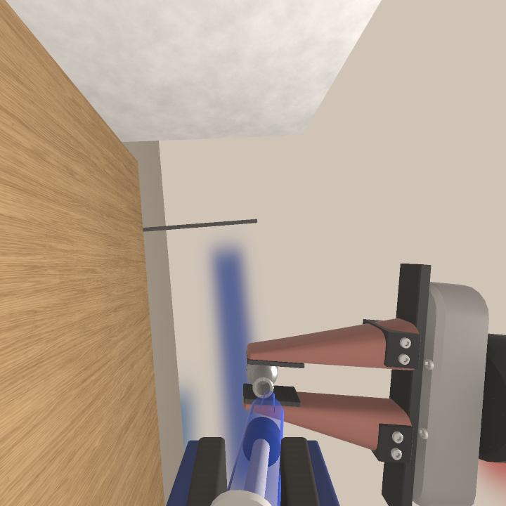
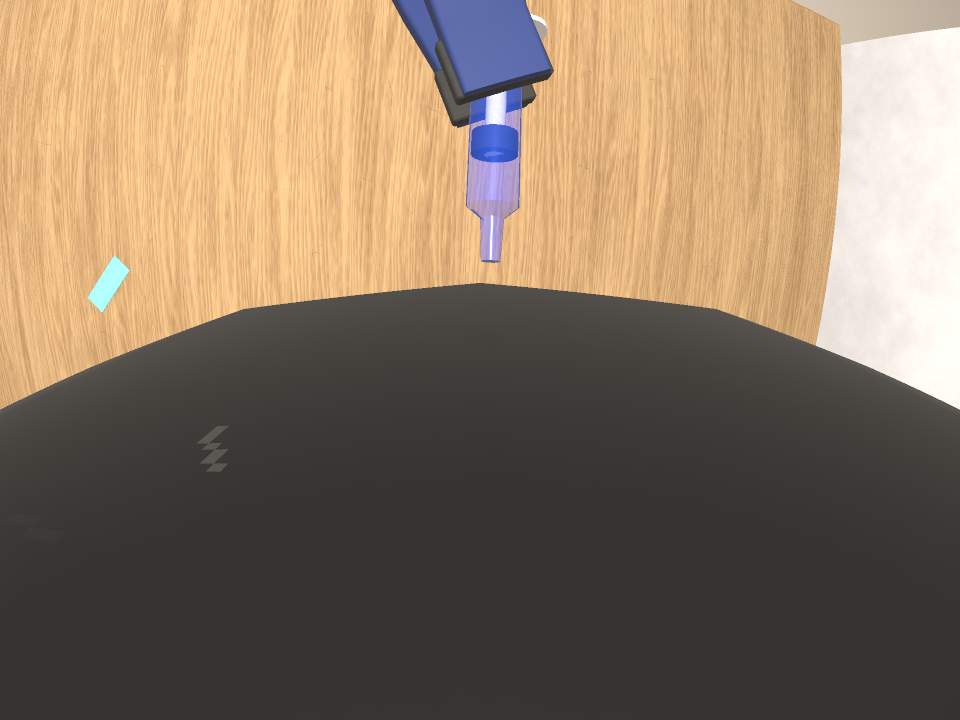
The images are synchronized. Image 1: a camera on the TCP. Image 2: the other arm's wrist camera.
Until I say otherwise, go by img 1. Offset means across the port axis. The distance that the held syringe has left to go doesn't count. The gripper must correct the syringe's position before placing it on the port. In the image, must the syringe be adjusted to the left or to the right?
To the left
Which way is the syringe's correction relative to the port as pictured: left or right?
Left
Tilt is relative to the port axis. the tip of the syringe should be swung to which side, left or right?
left
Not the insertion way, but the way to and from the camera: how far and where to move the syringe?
2 mm farther from the camera
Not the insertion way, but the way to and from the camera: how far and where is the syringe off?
2 mm too close to the camera
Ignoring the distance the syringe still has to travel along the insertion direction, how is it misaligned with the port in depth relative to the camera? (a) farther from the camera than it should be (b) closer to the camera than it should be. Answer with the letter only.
b
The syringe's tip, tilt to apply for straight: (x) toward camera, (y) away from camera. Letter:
x
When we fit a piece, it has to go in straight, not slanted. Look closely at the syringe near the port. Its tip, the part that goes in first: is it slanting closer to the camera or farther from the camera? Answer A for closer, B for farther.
B
